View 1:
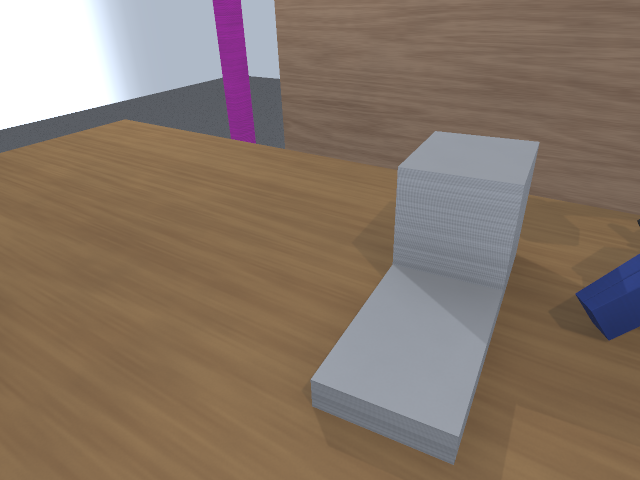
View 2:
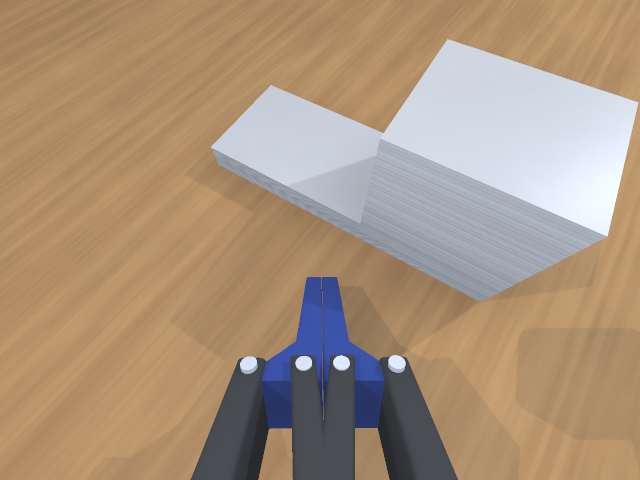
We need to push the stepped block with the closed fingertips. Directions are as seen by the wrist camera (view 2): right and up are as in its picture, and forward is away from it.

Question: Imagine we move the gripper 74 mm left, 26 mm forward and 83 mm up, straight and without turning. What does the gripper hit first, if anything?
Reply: Nothing
